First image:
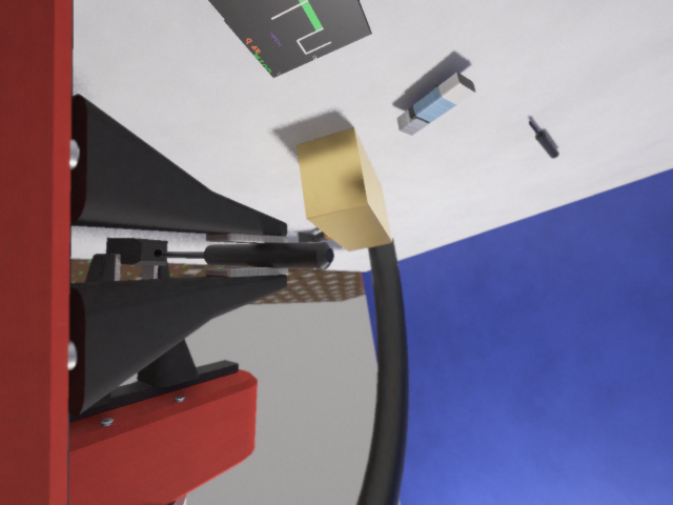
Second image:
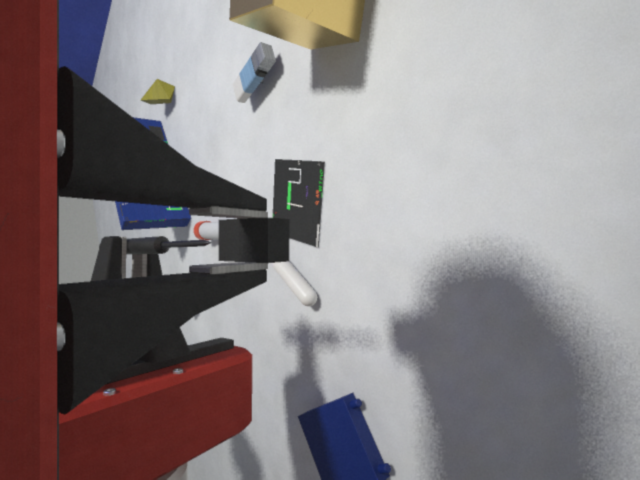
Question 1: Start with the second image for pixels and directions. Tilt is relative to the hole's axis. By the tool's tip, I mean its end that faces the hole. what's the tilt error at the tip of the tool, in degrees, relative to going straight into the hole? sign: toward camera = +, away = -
+2°
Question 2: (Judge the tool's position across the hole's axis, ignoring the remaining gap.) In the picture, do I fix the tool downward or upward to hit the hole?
Fix it upward in the picture.
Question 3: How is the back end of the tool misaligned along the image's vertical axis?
Tilted down
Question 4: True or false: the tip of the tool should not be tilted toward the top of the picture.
True
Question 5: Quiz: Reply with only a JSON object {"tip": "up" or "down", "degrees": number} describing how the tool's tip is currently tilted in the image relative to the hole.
{"tip": "up", "degrees": 2}
